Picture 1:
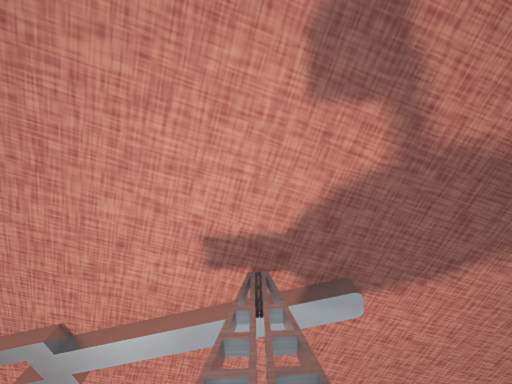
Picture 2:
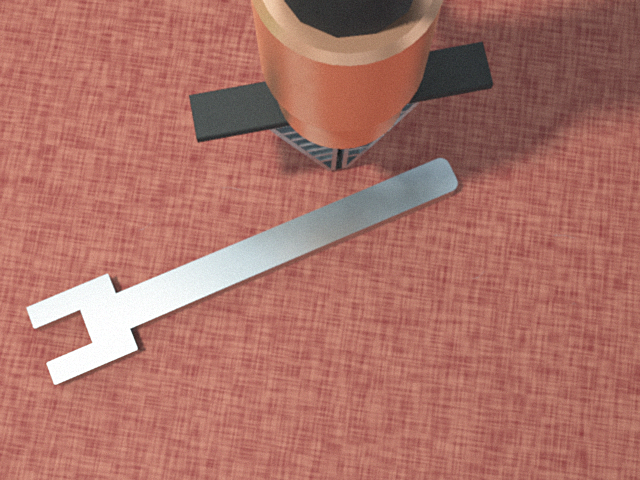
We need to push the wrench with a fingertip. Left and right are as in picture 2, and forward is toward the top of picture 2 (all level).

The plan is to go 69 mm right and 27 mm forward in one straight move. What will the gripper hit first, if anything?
Nothing
